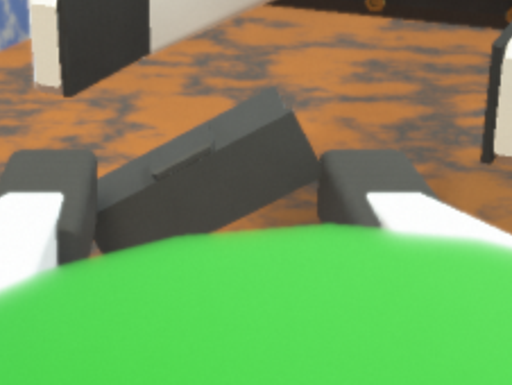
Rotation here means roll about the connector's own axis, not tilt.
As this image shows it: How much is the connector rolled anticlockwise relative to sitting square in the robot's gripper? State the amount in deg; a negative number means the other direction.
29

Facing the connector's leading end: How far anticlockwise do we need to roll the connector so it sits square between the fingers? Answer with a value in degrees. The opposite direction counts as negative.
29

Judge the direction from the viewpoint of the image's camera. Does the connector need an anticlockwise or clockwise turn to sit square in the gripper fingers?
Clockwise
